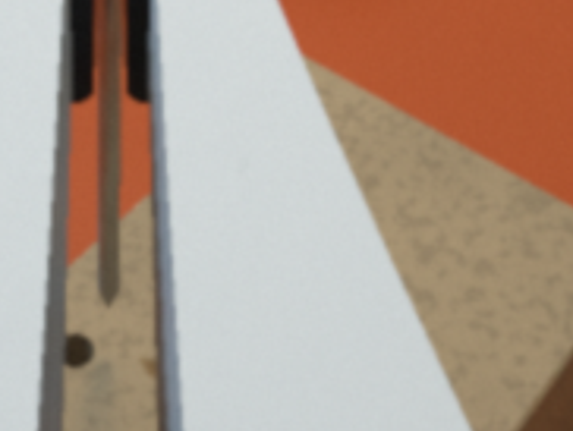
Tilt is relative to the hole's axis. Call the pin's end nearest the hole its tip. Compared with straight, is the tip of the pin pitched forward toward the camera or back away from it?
The tip is pitched back away from the camera.

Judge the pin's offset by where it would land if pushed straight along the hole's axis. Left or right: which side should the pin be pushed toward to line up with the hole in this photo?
left
